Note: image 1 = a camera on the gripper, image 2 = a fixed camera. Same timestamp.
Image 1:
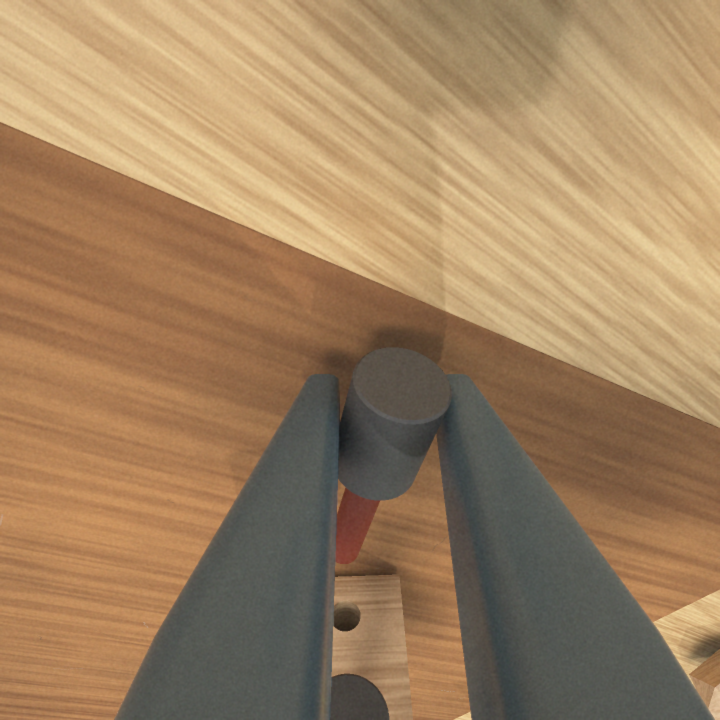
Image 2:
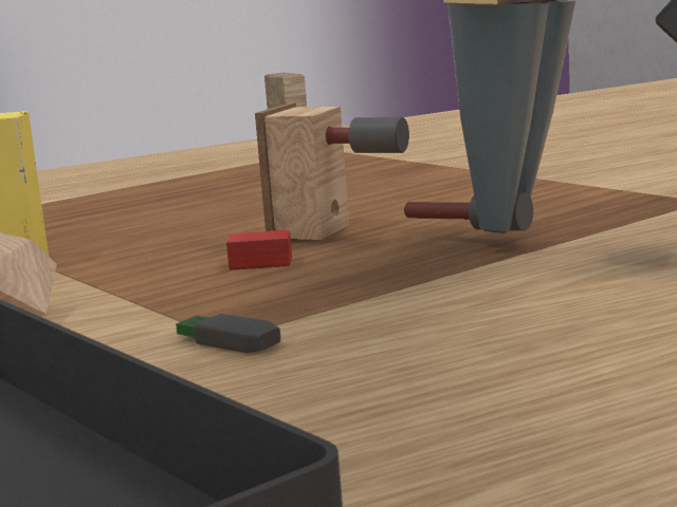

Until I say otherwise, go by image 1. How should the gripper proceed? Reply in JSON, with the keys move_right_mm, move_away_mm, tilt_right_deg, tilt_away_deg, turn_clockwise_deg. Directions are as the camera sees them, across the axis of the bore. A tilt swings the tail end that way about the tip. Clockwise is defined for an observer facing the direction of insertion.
{"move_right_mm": 0.1, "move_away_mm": 0.0, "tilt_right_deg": -10, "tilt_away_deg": 3, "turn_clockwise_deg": 0}
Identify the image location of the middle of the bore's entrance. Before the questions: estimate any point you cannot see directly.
(345, 615)
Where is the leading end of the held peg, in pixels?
(342, 549)
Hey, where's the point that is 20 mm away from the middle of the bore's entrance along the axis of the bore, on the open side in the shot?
(344, 586)
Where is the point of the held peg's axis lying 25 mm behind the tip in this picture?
(360, 499)
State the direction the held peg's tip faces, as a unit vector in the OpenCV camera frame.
[-0.18, 0.69, 0.70]
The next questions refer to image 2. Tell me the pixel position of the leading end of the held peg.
(407, 209)
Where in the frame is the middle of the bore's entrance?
(335, 208)
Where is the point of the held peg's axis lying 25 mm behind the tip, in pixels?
(450, 210)
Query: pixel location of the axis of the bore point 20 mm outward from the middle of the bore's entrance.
(370, 209)
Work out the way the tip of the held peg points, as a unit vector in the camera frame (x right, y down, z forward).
[-0.81, -0.04, 0.58]
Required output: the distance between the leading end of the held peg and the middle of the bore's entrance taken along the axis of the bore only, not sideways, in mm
41
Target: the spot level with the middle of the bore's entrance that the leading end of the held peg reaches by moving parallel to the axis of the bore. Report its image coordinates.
(335, 208)
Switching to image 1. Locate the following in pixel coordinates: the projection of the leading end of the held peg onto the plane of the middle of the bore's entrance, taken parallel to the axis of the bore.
(345, 615)
